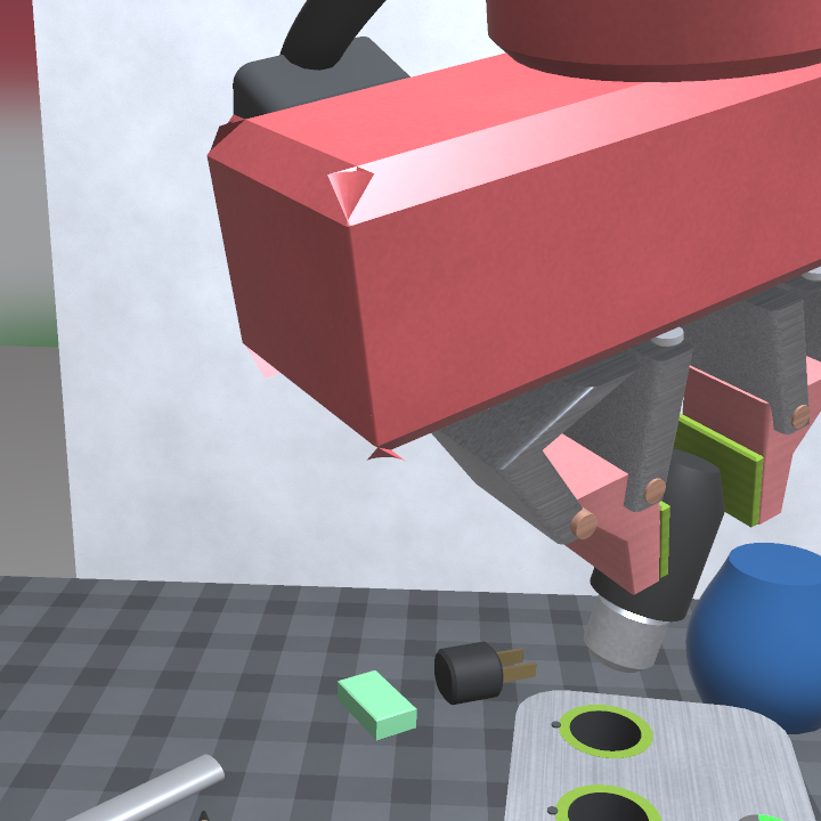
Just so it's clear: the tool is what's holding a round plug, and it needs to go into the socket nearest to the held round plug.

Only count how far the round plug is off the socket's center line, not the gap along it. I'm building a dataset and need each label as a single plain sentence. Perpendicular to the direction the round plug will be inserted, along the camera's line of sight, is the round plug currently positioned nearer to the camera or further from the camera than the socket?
It is positioned nearer to the camera.
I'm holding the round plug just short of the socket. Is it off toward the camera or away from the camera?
It's off toward the camera.
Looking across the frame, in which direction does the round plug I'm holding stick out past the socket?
To the right.
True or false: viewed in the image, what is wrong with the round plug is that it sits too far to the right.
True
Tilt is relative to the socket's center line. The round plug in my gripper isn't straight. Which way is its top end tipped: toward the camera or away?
Away from the camera.
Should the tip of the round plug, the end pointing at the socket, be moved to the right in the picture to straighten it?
Yes
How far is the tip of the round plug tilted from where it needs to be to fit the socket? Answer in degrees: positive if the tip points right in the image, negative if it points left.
-14°
